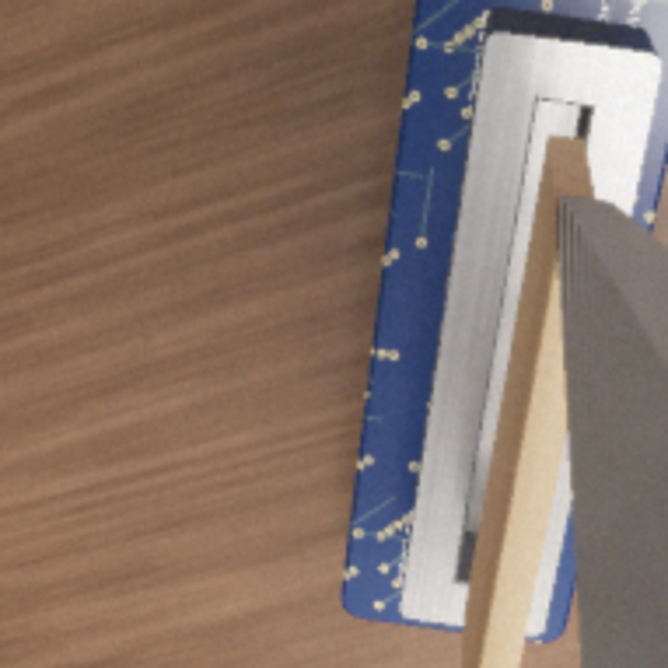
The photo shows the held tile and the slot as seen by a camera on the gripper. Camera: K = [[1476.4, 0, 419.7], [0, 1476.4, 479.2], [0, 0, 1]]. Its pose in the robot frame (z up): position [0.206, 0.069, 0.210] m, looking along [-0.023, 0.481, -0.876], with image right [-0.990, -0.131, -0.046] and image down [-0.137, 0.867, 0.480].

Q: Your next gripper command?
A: It's lined up and straight, so slide it straight in.

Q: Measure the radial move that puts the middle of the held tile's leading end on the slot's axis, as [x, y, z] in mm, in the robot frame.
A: [0.0, 0.0, 0.0]

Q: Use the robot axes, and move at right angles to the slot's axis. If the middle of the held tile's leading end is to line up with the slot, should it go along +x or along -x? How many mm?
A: 0.0 mm

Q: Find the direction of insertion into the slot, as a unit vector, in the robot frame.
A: [0.00, 0.00, -1.00]
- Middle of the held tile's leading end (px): [518, 398]
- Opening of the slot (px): [517, 365]
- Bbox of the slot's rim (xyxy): [456, 100, 590, 587]
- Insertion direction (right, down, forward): [0.05, -0.48, 0.88]
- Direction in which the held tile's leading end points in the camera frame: [0.05, -0.48, 0.88]
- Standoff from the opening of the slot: 10.0 mm
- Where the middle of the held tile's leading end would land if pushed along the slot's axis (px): [517, 365]
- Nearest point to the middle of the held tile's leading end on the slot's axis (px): [518, 398]
